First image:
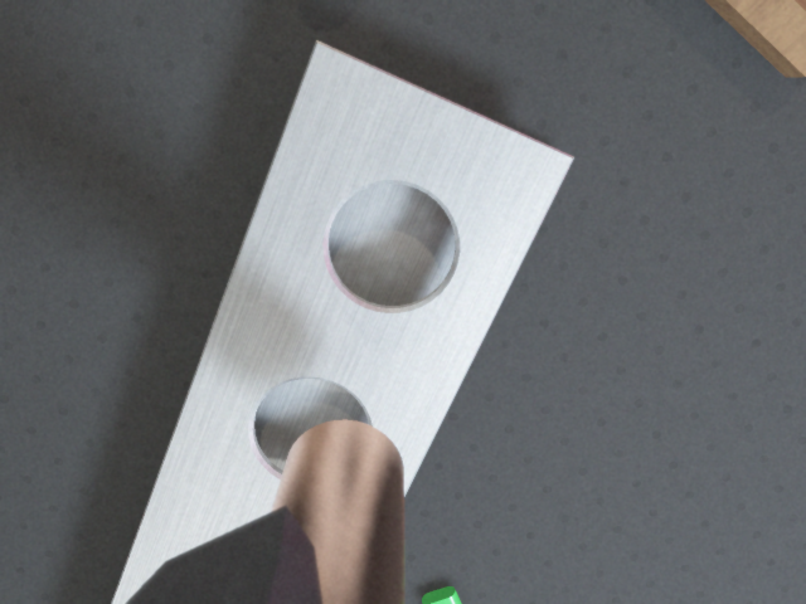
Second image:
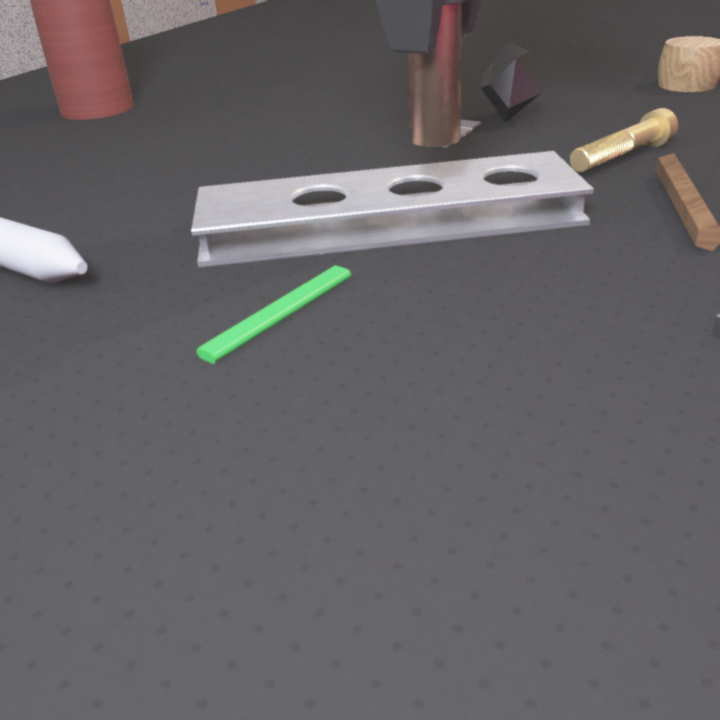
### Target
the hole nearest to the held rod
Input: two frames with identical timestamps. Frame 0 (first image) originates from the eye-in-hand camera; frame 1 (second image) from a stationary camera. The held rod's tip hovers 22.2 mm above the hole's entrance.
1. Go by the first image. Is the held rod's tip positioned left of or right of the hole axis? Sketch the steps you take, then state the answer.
Tip at [344, 473], hole at [310, 434]
Gap along the axis ≈ 22.2 mm
Pushed straight in, it lands at [353, 414]
Its miss has a component of 38.0 px right
Scale that way ≈ 4.78 px/mm
Offset = 38.0 / 4.78 = 7.9 mm
=> Right

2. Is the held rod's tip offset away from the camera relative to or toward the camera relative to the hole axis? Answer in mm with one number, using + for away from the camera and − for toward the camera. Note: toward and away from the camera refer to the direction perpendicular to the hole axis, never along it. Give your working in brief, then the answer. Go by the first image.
The first image: tip at [344, 473], hole at [310, 434]
The second image: tip at [435, 138], hole at [415, 185]
Let g be the gap along the axis, d the offset away from the first image's camera, and s the offset to the right in the first image
s ≈ 7.9 mm
In the first image it looks 5.2 mm out along the axis: 0.5 g + 0.86 d - 0.05 s = 5.2
In the second image it looks 19.0 mm out along the axis: 0.94 g - 0.12 d - 0.33 s = 19.0
Solving: g = 22.2 mm, d = -6.4 mm
=> -6.4

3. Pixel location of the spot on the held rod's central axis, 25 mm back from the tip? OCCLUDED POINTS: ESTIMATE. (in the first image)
[330, 570]

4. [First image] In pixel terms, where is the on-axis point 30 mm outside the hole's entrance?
[287, 522]

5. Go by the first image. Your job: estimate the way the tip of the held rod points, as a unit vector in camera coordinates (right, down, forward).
[0.00, -0.31, 0.95]

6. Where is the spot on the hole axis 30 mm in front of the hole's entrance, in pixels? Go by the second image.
[414, 117]

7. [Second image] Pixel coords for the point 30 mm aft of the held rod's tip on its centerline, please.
[434, 65]

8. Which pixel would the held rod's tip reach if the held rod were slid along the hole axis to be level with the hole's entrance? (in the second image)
[435, 188]

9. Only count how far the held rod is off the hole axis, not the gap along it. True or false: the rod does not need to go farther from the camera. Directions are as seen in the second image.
False

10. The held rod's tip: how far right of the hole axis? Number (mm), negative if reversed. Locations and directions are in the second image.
8.9
